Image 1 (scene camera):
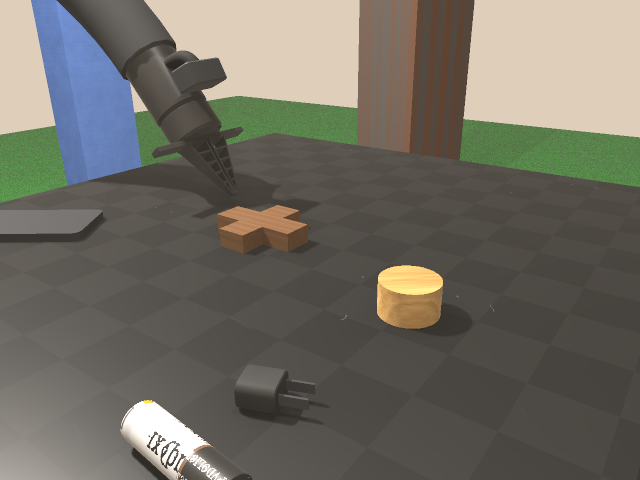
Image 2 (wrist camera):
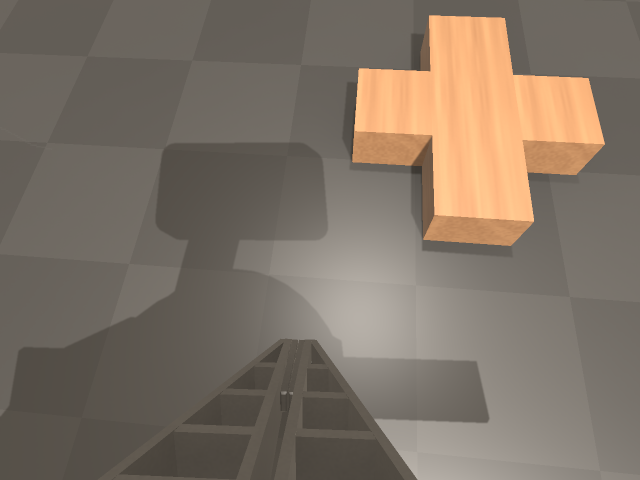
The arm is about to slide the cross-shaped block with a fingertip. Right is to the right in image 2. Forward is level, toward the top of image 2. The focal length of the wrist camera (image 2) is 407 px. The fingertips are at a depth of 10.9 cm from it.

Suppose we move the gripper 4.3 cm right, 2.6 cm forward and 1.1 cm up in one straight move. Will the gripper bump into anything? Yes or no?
No

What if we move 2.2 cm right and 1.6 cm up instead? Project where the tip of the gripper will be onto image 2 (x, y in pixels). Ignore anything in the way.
(386, 333)

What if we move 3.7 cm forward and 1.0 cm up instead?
(298, 209)
